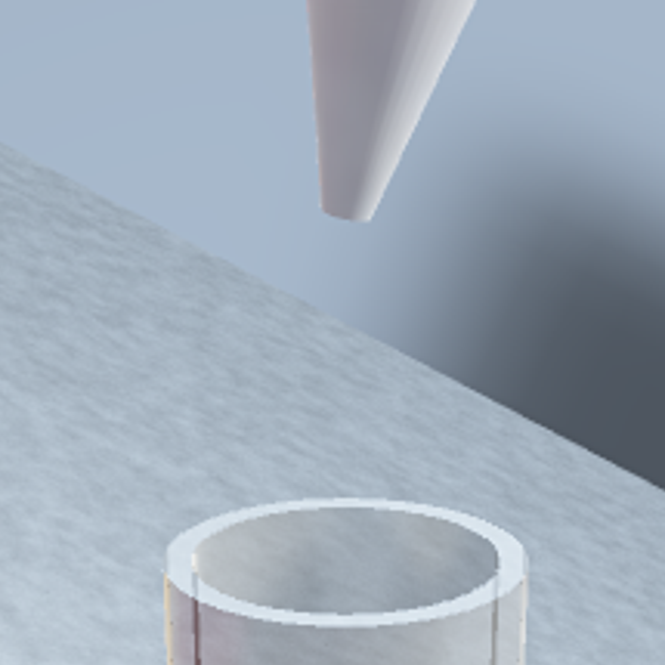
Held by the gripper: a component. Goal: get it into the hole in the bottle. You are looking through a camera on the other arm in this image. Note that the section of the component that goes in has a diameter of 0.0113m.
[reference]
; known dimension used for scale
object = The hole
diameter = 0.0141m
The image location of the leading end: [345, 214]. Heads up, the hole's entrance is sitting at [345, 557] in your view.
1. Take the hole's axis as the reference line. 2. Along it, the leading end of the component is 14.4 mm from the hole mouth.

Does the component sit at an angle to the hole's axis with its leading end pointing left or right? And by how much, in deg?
11 deg left
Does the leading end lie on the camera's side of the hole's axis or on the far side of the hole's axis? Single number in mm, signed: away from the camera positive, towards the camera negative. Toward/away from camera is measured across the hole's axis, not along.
5.1
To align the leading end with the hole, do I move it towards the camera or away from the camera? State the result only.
towards
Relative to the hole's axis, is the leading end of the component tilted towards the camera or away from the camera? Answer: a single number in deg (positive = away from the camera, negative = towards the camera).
0
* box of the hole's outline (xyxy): [191, 507, 499, 614]
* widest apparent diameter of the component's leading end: 50 px
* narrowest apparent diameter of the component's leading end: 10 px
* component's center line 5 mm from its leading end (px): [367, 100]
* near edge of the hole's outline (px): [345, 614]
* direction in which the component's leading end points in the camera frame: [-0.19, 0.87, 0.45]
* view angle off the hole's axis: 70 deg
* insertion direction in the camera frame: [0.00, 0.89, 0.46]
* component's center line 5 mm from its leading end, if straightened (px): [345, 97]
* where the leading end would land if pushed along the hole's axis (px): [345, 520]
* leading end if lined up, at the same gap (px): [345, 238]
